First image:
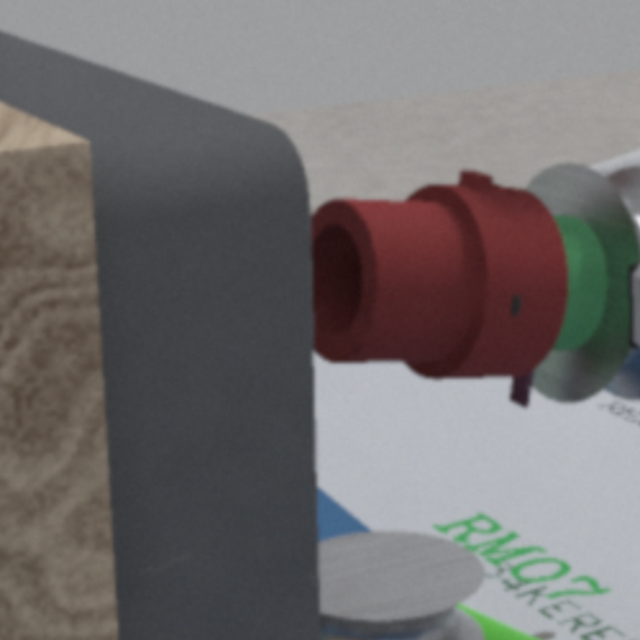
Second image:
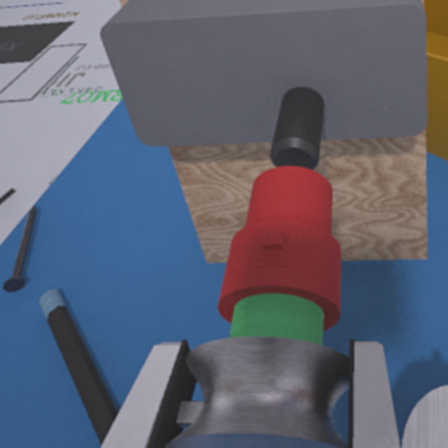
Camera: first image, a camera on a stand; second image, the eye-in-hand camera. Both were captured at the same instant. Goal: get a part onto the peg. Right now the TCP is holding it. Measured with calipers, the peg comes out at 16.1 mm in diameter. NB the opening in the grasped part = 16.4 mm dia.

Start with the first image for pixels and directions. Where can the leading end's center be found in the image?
(333, 280)
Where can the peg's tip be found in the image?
(263, 304)
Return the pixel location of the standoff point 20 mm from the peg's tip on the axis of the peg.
(388, 282)
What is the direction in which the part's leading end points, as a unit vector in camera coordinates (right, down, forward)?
[-0.82, -0.02, -0.57]
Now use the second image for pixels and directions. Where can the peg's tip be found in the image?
(293, 161)
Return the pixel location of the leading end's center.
(292, 189)
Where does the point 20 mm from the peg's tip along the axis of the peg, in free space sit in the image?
(284, 217)
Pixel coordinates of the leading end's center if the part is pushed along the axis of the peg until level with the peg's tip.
(297, 158)
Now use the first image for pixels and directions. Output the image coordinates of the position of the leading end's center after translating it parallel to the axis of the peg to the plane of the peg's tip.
(258, 293)
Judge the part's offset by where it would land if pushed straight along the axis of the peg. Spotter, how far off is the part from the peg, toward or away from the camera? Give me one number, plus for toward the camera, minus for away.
-1.0 mm
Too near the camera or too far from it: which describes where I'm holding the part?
Too far from it.
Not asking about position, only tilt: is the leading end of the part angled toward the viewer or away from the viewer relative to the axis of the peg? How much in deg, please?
Toward, 3°
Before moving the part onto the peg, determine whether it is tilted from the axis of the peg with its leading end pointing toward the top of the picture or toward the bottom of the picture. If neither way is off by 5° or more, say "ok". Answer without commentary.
Up
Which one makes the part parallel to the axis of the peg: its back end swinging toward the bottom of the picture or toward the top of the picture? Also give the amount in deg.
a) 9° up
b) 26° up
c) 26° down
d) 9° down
a
